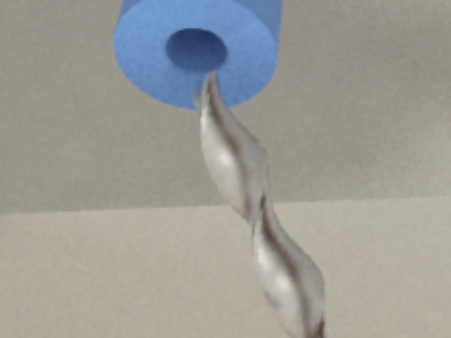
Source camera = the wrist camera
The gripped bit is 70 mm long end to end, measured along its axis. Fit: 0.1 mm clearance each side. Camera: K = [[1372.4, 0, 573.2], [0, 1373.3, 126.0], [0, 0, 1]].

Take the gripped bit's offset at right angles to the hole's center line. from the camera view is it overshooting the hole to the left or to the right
to the right
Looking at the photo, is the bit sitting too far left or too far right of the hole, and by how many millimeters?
Too far right, 1.3 mm
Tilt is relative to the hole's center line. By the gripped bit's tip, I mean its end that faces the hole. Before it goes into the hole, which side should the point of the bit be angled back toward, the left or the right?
It should be angled back toward the right.
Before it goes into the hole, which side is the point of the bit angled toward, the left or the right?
It's angled toward the left.
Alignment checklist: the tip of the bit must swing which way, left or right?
right
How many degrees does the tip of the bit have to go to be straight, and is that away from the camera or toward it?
8°, away from the camera
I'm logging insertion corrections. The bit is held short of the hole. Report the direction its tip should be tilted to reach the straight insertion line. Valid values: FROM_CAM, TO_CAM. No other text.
FROM_CAM
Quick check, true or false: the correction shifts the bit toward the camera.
True
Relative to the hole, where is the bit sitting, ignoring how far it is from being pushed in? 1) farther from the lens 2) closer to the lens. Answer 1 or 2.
1
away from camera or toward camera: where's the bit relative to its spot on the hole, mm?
away from camera, 0.9 mm
